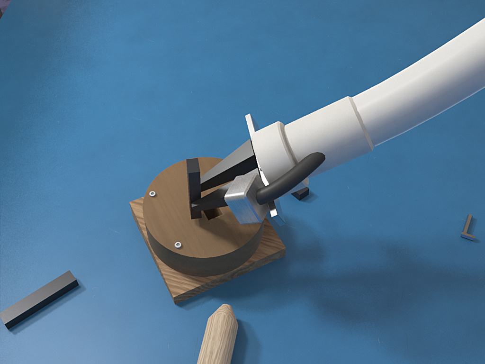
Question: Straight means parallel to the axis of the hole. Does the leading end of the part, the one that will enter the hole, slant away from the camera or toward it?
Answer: away
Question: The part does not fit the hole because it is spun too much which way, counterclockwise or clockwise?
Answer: clockwise
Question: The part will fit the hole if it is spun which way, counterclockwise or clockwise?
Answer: counterclockwise
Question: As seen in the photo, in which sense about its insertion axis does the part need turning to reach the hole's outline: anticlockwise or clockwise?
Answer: anticlockwise
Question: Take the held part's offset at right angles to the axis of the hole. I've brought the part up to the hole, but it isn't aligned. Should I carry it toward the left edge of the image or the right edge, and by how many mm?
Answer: The right edge, 16 mm
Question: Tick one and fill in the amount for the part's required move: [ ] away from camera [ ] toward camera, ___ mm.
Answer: Away from camera, 8 mm
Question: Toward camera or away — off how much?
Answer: 8 mm toward the camera.
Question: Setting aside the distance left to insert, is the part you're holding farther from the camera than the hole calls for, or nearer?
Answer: Nearer
